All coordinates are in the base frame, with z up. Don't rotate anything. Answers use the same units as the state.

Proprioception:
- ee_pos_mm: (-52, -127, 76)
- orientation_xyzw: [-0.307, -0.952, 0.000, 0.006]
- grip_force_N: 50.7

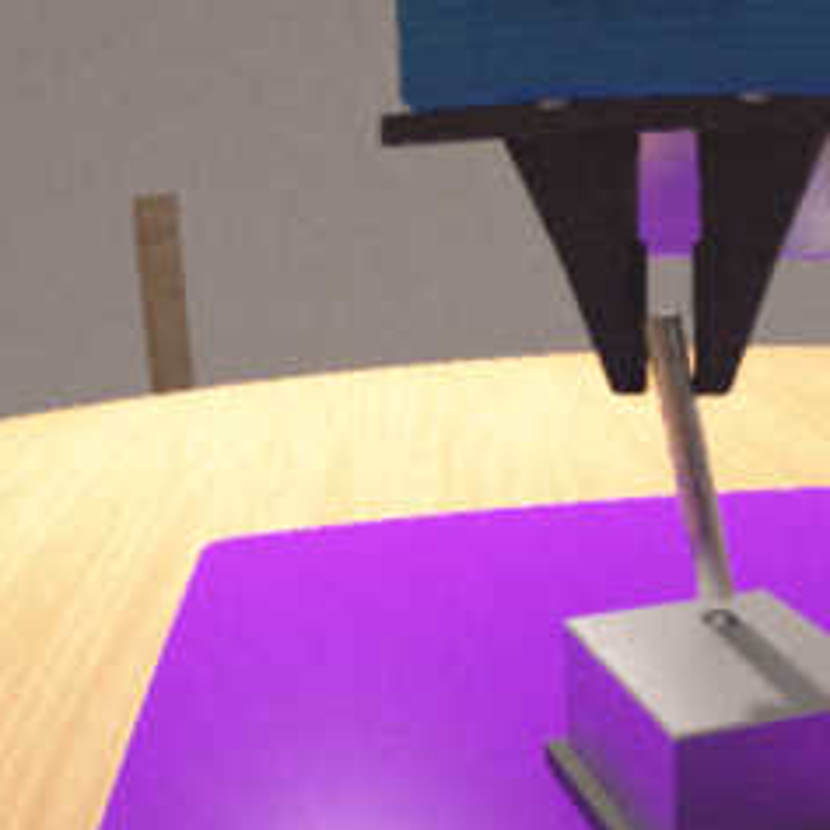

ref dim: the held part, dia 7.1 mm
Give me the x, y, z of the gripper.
(-52, -127, 76)
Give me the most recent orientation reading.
[-0.307, -0.952, 0.000, 0.006]
